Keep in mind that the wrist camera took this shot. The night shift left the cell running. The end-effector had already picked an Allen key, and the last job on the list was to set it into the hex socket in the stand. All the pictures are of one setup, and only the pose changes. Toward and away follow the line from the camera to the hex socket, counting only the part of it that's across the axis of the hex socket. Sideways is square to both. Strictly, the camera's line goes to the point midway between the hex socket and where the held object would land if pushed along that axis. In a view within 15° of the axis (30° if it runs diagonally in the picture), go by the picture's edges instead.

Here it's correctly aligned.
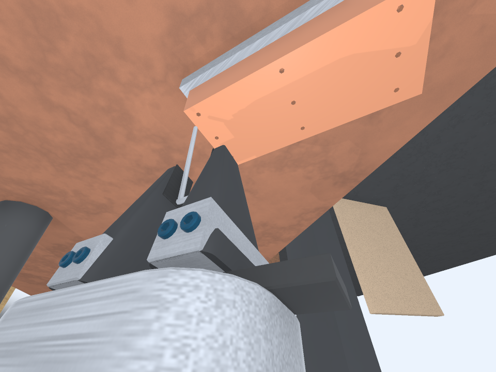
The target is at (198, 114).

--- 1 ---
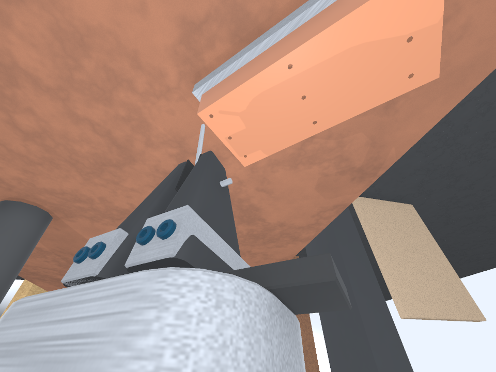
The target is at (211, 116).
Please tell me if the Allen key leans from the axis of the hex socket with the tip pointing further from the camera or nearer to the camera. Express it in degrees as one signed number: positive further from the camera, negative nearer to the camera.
2
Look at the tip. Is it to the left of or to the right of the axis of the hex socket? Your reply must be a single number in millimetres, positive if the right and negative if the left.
-5
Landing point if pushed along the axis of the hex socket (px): (206, 109)

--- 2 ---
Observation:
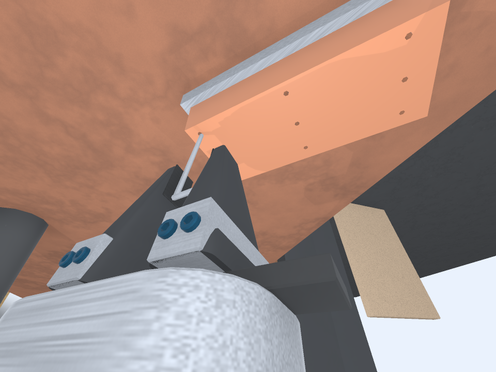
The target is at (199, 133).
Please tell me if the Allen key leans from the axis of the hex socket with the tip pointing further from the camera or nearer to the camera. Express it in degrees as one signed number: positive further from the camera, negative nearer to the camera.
7
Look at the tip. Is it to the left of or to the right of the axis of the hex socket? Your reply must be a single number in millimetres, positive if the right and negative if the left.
2
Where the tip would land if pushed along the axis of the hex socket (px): (202, 132)

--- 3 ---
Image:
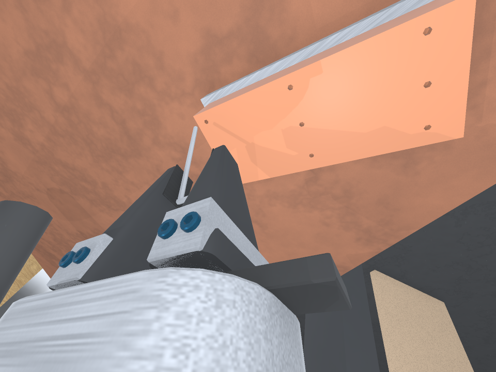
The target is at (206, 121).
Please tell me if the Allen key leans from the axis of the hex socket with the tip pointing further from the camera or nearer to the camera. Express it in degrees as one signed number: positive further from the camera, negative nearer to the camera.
5
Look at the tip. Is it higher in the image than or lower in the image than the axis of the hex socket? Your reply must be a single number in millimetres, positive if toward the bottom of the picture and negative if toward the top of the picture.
-2
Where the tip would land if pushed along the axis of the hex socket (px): (204, 119)

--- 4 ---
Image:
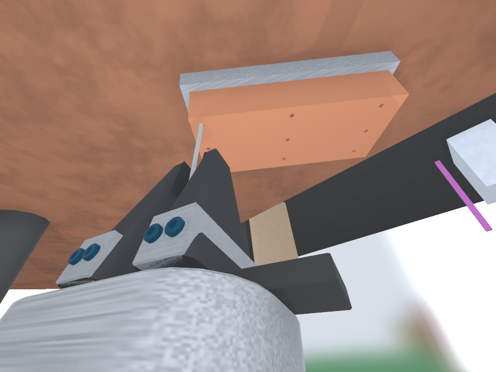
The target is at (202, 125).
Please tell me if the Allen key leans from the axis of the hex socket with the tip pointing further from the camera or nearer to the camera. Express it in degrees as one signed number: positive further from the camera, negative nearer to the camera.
6
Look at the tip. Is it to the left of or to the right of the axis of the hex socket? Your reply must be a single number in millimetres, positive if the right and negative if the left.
0
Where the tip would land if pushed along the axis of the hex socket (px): (201, 120)

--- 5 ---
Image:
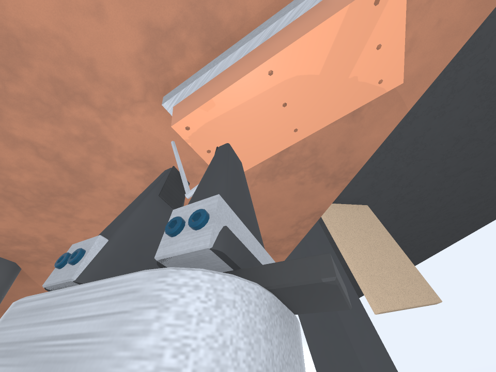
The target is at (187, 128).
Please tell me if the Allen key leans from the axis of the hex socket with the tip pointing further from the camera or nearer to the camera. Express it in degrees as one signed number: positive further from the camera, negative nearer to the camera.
9
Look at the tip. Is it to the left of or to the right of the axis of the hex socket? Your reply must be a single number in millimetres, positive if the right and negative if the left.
-10
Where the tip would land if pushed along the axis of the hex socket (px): (172, 142)

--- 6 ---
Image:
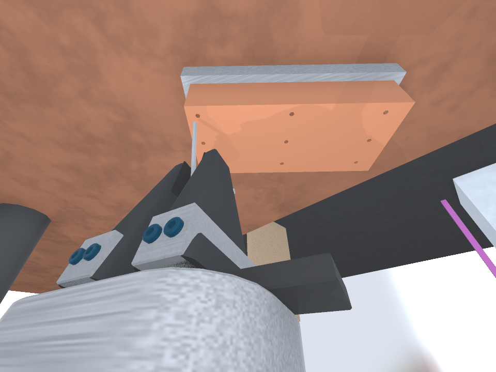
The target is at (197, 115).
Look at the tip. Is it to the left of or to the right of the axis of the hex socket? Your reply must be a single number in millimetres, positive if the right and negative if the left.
-1
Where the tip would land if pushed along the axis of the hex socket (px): (196, 117)
